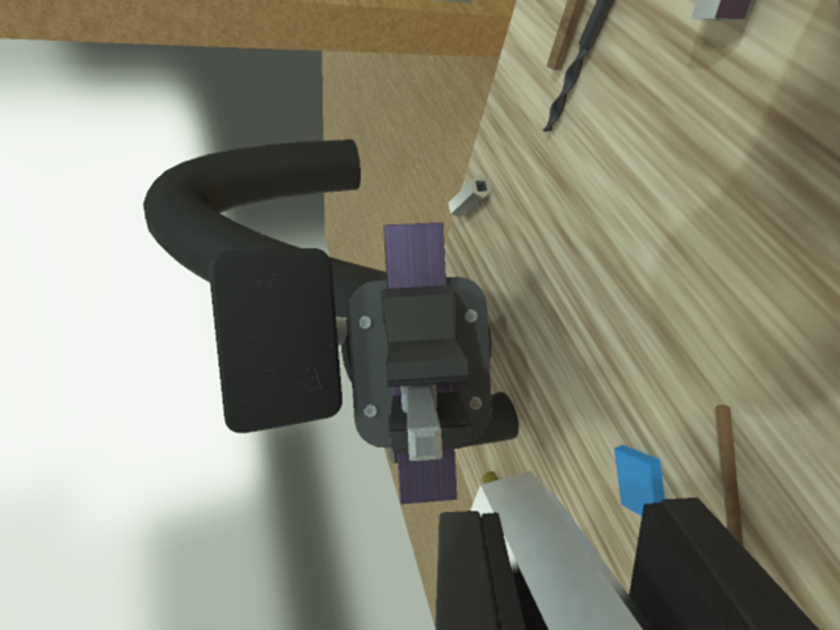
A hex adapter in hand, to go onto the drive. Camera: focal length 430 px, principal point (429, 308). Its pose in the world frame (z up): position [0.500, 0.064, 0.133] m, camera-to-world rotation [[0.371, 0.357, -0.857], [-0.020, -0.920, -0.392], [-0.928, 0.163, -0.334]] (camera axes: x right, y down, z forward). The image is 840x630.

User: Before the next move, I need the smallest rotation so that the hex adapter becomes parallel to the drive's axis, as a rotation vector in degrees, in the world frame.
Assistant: [-1, -6, 8]
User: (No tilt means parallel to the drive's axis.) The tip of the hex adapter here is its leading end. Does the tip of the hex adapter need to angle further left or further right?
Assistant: Further right
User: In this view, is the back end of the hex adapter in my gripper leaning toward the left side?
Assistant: No
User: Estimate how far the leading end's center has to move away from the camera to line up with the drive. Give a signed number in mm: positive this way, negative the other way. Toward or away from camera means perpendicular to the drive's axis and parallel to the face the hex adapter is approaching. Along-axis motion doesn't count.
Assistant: -5.2
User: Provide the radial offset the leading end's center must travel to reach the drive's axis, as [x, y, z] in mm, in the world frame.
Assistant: [-4.2, 2.4, 10.4]
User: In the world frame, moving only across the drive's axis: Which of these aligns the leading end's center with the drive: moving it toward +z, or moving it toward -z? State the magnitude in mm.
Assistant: 10.4 mm +z
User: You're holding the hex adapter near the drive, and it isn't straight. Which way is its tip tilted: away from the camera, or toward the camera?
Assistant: toward
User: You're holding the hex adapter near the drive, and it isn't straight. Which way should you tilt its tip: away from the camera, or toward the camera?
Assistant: away
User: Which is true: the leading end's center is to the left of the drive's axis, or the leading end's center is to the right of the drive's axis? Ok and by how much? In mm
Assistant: 10.2 mm right
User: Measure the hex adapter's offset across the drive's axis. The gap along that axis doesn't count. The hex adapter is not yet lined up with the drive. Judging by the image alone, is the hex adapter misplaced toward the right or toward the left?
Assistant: Toward the right
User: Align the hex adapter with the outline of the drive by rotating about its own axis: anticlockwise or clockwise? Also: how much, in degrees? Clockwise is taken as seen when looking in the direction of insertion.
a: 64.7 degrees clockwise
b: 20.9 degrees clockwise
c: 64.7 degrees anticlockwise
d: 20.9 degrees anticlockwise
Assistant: d
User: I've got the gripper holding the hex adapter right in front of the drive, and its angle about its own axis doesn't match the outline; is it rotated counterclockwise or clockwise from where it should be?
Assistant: It's rotated 20.9° clockwise from where it should be.
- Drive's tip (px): (425, 446)
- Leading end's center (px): (511, 515)
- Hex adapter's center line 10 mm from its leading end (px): (541, 570)
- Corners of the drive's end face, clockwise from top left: (411, 434), (438, 432), (439, 458), (412, 460)
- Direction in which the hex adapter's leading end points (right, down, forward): [-0.17, -0.20, 0.97]
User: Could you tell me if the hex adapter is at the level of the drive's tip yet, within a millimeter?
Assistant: No
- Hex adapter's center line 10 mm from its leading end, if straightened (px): (532, 560)
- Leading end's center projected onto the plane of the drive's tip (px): (484, 455)
